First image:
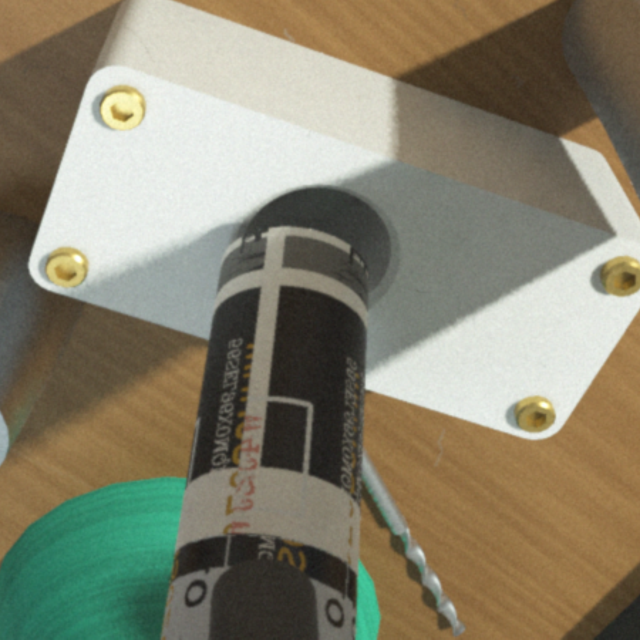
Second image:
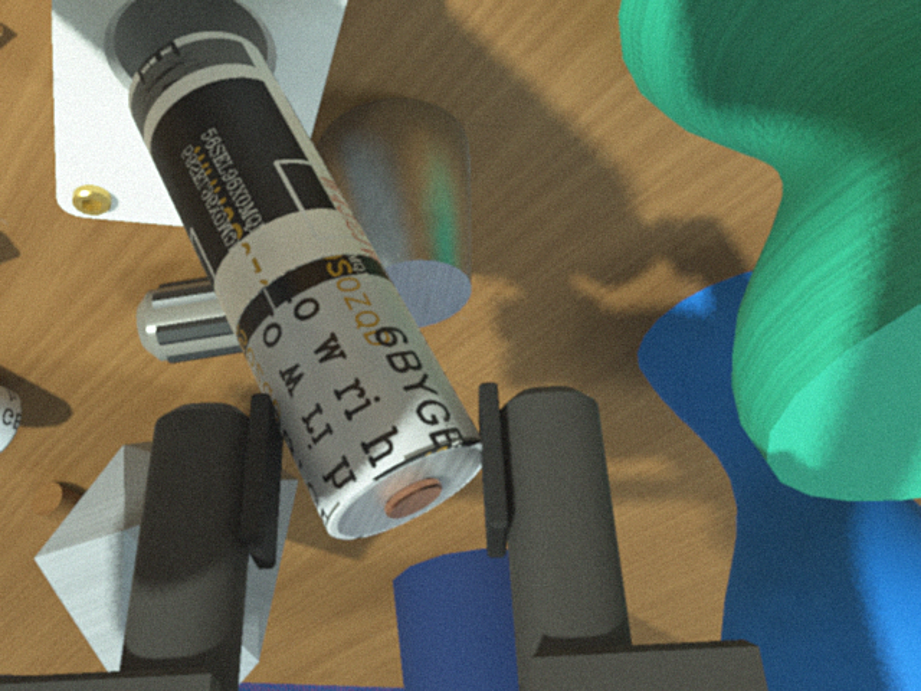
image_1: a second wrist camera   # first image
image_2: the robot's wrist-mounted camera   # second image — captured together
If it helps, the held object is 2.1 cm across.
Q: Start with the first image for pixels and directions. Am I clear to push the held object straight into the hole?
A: No. Tilt the held object's back end 6° to the right and 19° toward the viewer, pivoting on its leading end. Move the held object 3.2 mm to the right. Then guide it straight in.
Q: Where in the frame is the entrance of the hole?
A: [316, 256]
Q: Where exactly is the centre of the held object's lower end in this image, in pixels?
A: [295, 270]
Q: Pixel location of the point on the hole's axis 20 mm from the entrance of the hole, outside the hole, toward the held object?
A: [320, 346]
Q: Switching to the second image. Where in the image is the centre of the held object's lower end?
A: [198, 88]
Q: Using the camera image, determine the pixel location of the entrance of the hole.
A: [192, 55]
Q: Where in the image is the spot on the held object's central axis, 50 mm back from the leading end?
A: [340, 358]
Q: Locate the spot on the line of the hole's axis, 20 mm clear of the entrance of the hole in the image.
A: [192, 156]
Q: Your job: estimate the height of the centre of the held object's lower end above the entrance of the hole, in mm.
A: 3.5 mm
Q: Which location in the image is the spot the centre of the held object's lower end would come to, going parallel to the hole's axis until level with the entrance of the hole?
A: [198, 71]
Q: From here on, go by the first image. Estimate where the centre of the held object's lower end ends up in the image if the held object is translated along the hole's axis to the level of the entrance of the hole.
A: [294, 256]
